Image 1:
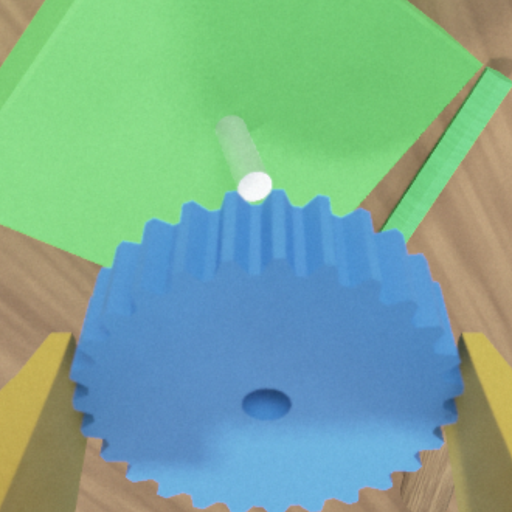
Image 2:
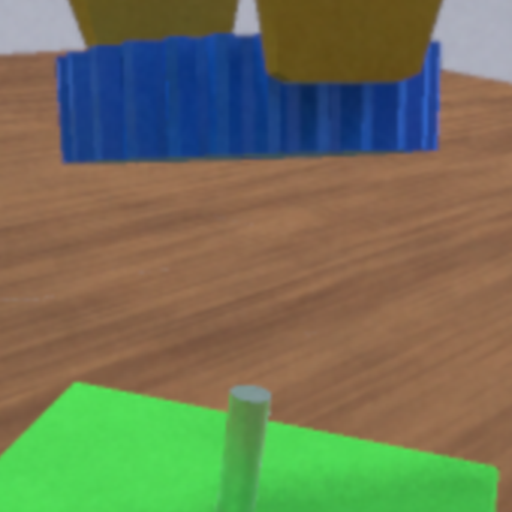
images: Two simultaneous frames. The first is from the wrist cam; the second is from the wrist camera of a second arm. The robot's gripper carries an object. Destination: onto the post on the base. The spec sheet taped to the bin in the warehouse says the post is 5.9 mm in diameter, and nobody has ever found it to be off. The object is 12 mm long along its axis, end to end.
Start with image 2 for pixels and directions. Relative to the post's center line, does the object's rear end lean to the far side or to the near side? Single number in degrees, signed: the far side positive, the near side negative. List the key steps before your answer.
If it were straight, the object would be seen about 79° from end-on
It's seen about 91° from end-on
Its rear end leans 91 - 79 = 12° to the far side, so its leading end points to the near side
=> +12
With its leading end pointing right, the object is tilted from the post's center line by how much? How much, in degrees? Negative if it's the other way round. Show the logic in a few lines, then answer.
Leading end at x=247, y=157
10 mm back along its center line: x=246, y=73
If it were straight, that would be at x=257, y=74
The difference has a component of 11.3 px left
At about 7.93 px/mm, that's 11.3 / 7.93 = 1.4 mm
Its rear end leans asin(1.4 / 10) = 8° that way, so its leading end points right
=> +8
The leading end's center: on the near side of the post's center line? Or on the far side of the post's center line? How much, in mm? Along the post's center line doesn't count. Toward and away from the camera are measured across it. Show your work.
Image 2: leading end at x=247, y=157, post at x=251, y=393
Image 1: leading end at x=266, y=330, post at x=254, y=186
Let g be the gap along the axis, d the offset away from image 2's camera, and s the offset to the right in image 2
s ≈ -4.5 mm
In image 2 it looks 29.9 mm out along the axis: 0.92 g + 0.38 d + 0.01 s = 29.9
In image 1 it looks 18.6 mm out along the axis: 0.61 g - 0.58 d - 0.55 s = 18.6
Solving: g = 30.7 mm, d = 4.5 mm
=> 4.5 mm to the far side
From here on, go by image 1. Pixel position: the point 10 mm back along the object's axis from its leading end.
x=266, y=390
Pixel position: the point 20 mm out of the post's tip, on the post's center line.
x=287, y=262
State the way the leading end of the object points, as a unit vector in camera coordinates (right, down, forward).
[0.00, -0.55, 0.84]
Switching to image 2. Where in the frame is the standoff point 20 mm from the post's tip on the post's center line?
x=270, y=251
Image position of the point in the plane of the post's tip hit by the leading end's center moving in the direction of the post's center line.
x=221, y=378
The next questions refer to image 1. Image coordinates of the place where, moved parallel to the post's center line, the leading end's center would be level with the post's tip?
x=221, y=201
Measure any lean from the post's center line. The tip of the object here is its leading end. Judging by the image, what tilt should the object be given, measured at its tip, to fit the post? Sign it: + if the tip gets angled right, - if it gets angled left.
-14°
